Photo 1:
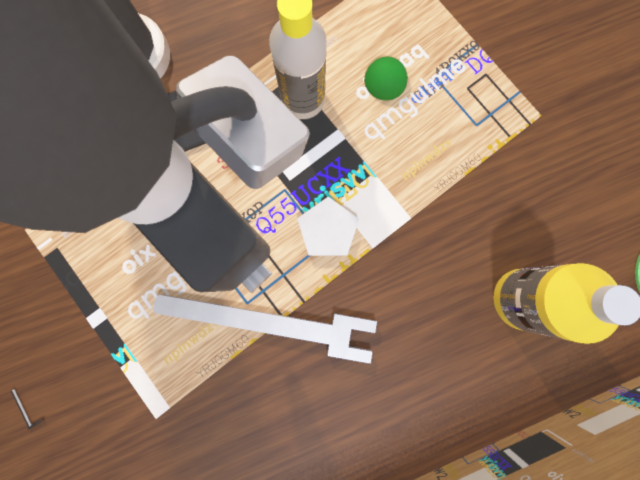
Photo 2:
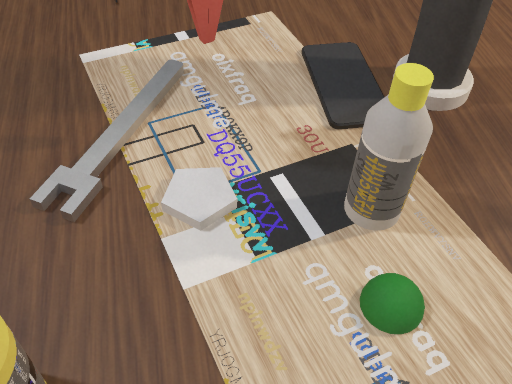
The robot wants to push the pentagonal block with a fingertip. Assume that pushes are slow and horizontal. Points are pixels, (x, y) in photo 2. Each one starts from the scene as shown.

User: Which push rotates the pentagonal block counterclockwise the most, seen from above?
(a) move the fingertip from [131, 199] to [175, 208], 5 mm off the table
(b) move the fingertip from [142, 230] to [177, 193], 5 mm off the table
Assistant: (a)

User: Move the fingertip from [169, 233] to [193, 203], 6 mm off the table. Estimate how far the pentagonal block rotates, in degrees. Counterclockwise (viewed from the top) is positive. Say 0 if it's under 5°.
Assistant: 0

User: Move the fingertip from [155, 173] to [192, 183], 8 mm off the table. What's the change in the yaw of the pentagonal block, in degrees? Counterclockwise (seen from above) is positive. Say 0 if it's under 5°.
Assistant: -18

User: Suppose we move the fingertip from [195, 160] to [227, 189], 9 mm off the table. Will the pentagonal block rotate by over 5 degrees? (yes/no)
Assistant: yes

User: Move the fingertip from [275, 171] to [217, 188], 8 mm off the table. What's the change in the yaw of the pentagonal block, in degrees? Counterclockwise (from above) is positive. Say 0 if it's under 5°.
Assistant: 0

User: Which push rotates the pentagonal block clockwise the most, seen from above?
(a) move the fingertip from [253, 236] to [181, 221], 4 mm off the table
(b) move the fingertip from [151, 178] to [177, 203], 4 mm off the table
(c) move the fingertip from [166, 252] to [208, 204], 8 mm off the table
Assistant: (a)

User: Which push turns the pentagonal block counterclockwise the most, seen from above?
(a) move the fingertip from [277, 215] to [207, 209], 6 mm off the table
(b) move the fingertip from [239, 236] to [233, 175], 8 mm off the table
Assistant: (b)
